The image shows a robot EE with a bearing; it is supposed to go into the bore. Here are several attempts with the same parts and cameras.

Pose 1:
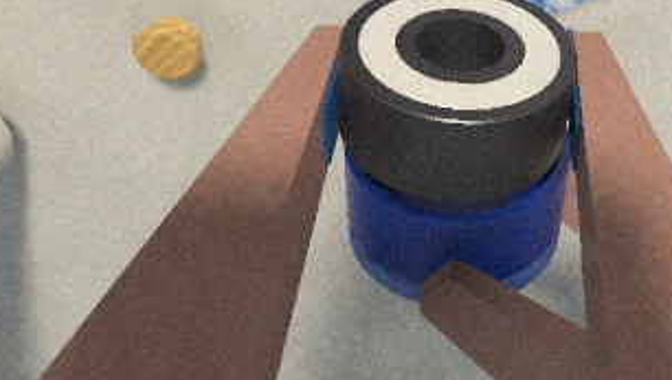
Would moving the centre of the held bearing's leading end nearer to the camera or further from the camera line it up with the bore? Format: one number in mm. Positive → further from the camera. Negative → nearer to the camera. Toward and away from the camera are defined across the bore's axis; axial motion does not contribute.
10

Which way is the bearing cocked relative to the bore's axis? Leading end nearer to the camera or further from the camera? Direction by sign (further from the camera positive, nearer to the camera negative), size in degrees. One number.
0.0

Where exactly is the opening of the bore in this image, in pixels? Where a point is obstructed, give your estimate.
(458, 136)

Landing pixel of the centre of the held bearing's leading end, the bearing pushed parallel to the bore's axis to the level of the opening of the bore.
(450, 173)

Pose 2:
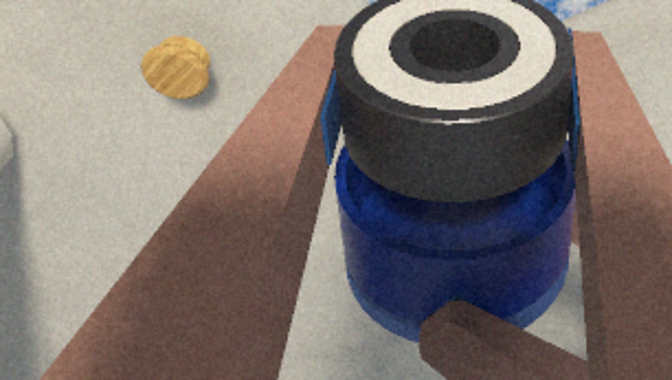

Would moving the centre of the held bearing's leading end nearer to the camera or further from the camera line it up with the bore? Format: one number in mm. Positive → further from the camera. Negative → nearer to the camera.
0

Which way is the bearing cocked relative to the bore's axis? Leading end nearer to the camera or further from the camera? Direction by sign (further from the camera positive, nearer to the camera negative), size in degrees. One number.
0.0

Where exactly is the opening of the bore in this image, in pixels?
(456, 165)

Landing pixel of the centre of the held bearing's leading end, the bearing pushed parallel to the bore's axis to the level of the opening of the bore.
(456, 165)

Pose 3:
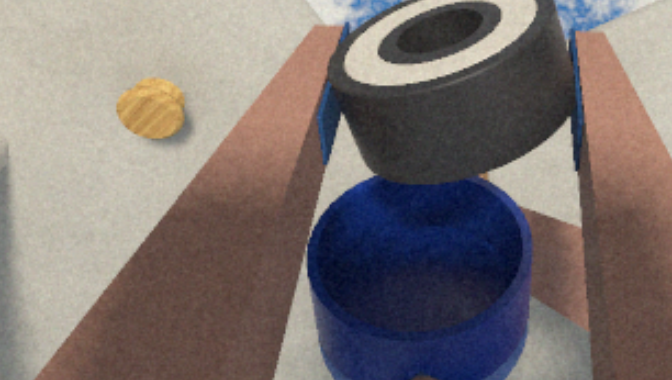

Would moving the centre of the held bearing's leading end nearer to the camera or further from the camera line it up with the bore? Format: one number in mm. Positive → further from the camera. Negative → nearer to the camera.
1

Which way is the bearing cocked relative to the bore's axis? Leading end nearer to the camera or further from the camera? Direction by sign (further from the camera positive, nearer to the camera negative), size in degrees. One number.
-10.2

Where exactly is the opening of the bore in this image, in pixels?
(420, 244)

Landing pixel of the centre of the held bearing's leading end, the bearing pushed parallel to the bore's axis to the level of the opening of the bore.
(469, 245)

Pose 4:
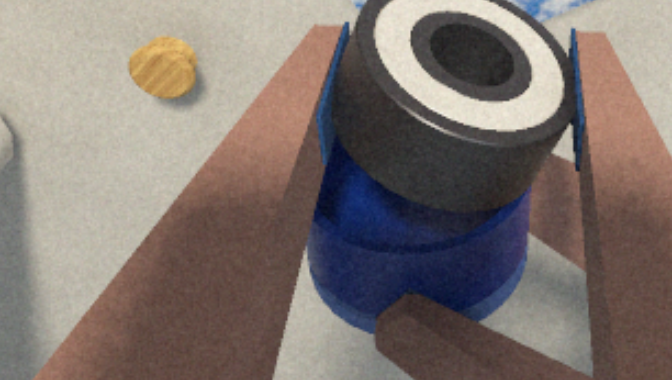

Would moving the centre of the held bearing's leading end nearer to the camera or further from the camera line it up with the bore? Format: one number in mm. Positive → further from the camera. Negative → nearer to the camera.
3

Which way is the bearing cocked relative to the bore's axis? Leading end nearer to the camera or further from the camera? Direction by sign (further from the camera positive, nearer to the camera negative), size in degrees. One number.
6.0

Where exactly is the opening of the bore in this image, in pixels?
(415, 162)

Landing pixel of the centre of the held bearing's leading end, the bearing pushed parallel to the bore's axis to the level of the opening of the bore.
(441, 174)

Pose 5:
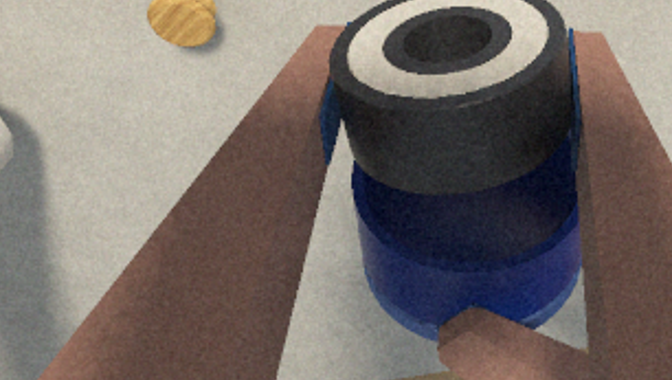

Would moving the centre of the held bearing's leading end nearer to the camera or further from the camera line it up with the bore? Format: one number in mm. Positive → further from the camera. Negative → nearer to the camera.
-1

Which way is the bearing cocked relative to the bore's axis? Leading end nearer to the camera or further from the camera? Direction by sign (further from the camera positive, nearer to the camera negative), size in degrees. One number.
-9.6

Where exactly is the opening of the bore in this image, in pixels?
(472, 169)

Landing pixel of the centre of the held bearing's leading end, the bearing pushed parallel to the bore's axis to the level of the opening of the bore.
(461, 164)

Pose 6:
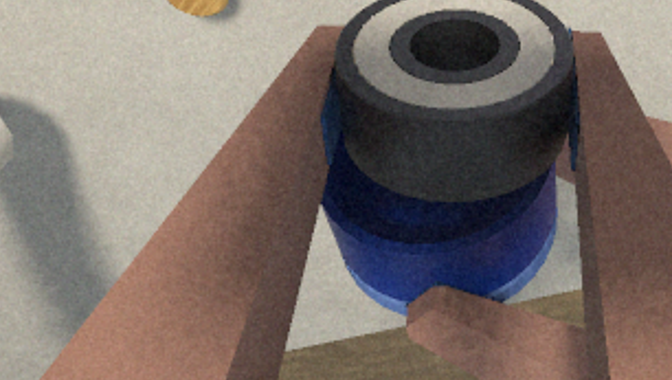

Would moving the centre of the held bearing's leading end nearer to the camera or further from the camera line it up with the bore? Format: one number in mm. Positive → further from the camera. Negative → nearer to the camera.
1

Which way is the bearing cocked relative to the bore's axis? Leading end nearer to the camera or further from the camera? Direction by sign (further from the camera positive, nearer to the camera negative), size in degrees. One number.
-9.2

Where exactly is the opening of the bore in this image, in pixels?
(433, 146)

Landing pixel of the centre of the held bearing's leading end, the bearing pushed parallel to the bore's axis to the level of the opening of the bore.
(460, 146)

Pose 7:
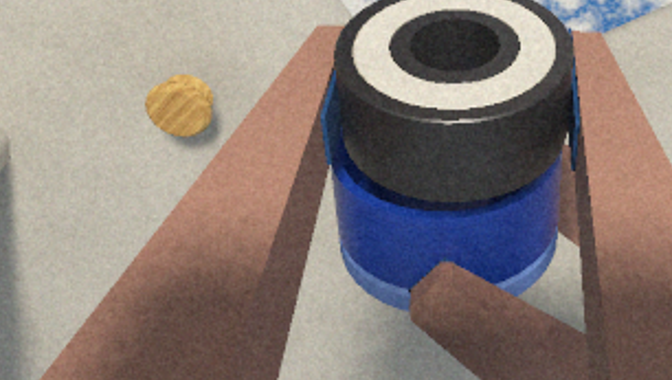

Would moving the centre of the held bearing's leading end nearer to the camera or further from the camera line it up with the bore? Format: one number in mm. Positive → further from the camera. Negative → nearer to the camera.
8

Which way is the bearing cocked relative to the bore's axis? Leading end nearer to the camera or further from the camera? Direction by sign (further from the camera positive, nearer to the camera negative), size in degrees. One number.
4.7

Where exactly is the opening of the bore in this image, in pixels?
(446, 139)

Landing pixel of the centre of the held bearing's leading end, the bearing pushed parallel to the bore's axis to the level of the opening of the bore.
(457, 166)

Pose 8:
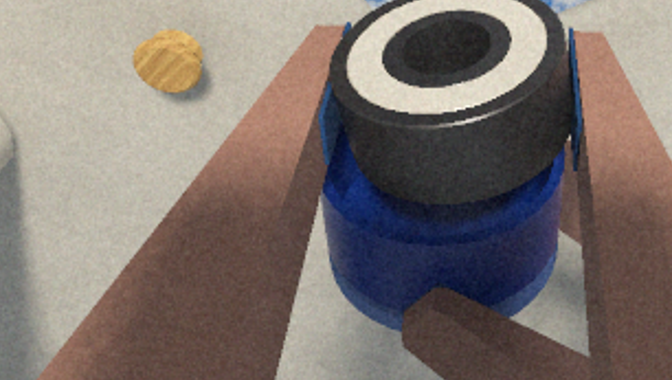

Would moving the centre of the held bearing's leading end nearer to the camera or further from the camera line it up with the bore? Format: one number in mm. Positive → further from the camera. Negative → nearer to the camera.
-1

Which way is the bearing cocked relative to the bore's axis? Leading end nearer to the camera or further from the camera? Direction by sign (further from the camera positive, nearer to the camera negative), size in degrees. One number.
0.3

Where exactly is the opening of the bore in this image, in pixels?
(441, 150)

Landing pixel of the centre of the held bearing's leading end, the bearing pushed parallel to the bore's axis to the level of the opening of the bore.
(462, 146)
